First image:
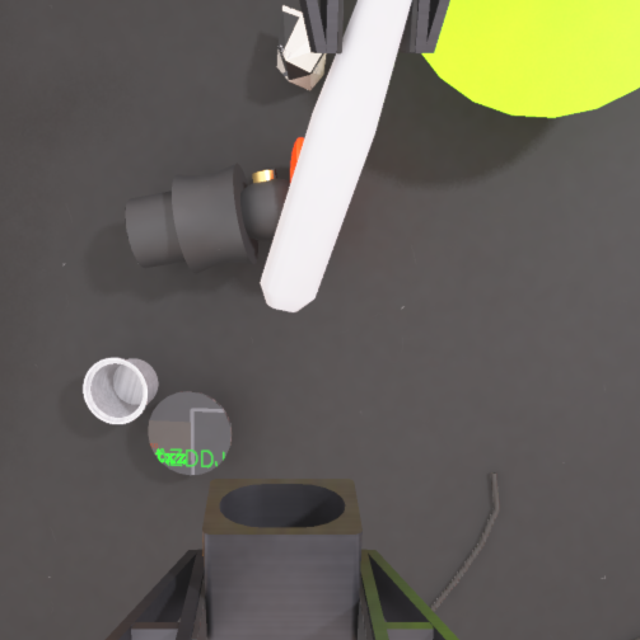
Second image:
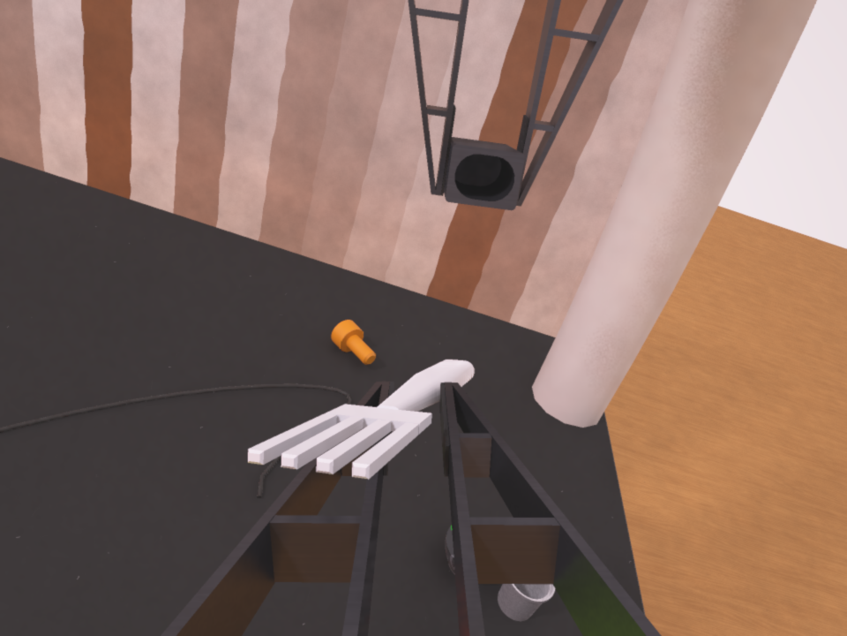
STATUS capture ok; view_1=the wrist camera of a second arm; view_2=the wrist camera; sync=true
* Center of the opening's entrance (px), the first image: (282, 504)
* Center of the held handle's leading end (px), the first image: (282, 304)
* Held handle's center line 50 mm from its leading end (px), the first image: (363, 65)
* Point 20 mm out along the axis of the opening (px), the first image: (282, 382)
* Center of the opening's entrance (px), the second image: (484, 178)
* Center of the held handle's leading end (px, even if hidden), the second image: (458, 369)
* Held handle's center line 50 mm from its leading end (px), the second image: (422, 391)
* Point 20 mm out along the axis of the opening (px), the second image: (491, 187)
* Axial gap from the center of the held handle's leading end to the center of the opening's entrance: 15.3 mm
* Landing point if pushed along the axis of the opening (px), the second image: (456, 350)
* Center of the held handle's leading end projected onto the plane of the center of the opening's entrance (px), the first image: (282, 373)
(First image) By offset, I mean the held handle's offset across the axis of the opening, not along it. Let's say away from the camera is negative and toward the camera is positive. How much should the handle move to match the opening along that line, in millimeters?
+61.1 mm
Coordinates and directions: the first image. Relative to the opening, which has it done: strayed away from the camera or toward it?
away
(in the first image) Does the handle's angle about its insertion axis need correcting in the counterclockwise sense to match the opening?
No.
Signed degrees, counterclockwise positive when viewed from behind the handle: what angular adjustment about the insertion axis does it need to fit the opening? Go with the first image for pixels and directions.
-7
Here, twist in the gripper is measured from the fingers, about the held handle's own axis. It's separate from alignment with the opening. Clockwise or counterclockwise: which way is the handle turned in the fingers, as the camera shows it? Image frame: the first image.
clockwise
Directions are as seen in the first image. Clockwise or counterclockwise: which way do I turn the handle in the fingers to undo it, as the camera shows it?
counterclockwise
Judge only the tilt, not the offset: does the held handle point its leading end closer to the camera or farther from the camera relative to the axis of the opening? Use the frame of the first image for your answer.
Farther
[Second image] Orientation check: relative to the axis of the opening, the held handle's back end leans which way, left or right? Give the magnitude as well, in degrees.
Left, 8°
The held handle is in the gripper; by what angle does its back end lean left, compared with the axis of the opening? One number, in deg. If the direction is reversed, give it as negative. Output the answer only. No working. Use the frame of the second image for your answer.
+8
